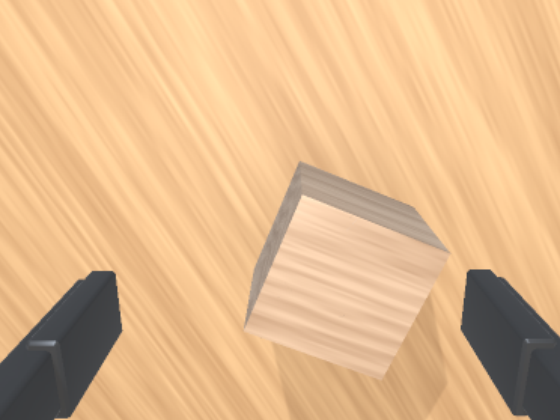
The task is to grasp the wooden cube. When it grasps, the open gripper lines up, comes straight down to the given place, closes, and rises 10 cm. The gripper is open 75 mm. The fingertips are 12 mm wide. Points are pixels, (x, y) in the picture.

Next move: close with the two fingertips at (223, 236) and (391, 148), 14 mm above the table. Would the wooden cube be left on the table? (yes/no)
yes
